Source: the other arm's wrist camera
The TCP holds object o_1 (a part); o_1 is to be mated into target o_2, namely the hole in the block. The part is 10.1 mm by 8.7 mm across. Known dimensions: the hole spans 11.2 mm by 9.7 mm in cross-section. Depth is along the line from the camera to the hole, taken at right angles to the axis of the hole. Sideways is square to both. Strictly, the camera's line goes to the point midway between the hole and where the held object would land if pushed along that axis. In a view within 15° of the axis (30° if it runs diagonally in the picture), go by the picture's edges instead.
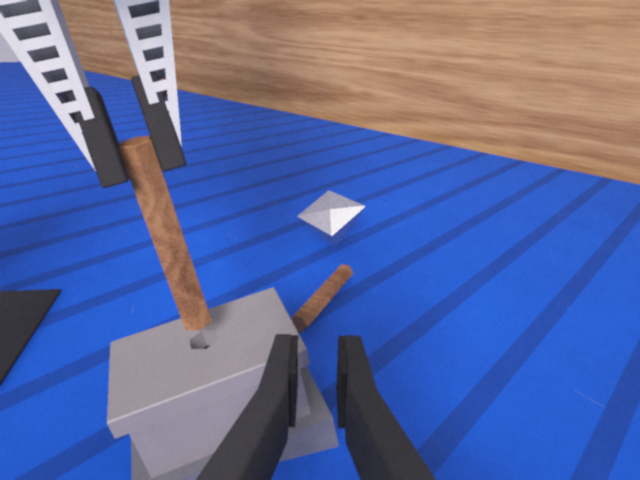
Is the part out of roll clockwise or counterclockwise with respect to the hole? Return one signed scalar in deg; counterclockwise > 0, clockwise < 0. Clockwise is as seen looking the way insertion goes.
0

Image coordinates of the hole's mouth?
(203, 339)

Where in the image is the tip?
(198, 322)

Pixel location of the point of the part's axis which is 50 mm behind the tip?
(149, 184)

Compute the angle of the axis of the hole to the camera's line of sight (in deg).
55°

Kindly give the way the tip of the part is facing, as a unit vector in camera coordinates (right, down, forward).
[0.16, 0.87, 0.47]

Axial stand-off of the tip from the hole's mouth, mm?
9.7 mm

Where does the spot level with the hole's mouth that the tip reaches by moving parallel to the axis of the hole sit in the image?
(206, 345)

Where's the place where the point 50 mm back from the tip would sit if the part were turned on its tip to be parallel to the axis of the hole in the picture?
(149, 184)

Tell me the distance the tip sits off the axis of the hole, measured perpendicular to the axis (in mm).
3.5 mm
